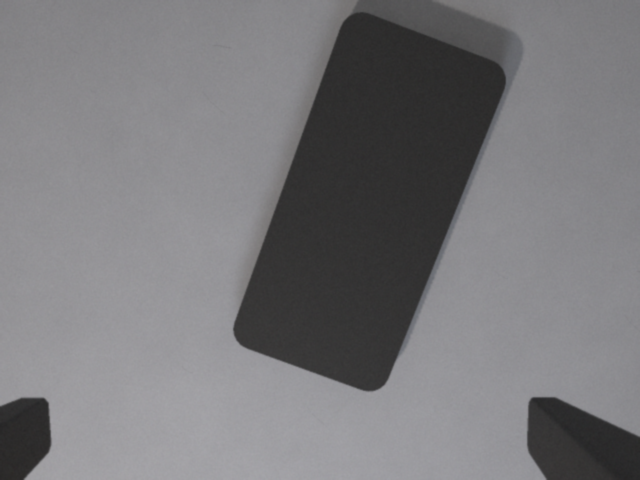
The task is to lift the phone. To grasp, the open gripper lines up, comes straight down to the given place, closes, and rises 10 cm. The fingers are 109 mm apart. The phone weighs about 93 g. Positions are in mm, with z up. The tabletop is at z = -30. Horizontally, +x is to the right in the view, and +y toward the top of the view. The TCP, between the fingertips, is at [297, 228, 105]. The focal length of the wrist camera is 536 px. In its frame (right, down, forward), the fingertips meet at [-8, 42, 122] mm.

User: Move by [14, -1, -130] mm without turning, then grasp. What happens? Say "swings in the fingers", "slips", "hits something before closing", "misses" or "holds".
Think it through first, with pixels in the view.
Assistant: Open fingertips: [223, 299] and [455, 298]
Their height above the table: 5 mm
Way in: clear.
The fingers overlap it by 5 mm from their tips.
Width at the pads: 85 mm
Once gripped, the pads press on it about 20° from head-on.
Weight: about 93 g
Center of mass: [364, 209], 45 mm horizontally from the middle of where it's gripped
The pads can hold that.
Answer: holds
